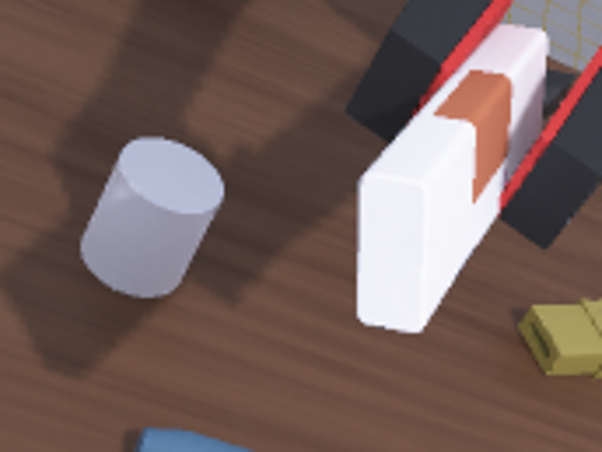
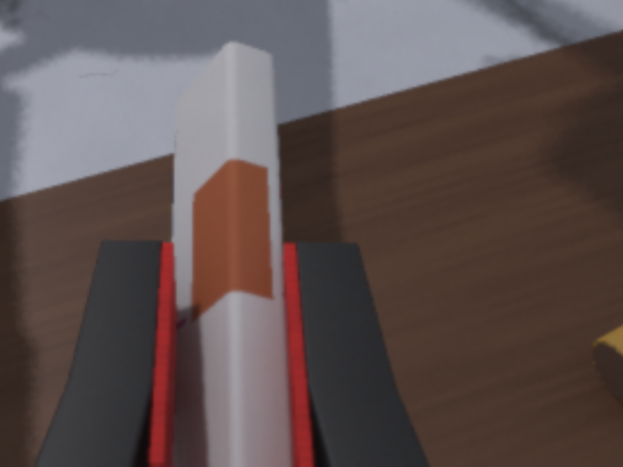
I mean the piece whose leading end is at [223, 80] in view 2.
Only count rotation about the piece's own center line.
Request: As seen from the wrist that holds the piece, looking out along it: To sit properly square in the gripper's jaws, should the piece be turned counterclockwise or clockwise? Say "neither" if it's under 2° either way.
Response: counterclockwise

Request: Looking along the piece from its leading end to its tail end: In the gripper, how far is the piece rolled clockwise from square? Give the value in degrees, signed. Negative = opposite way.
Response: -28
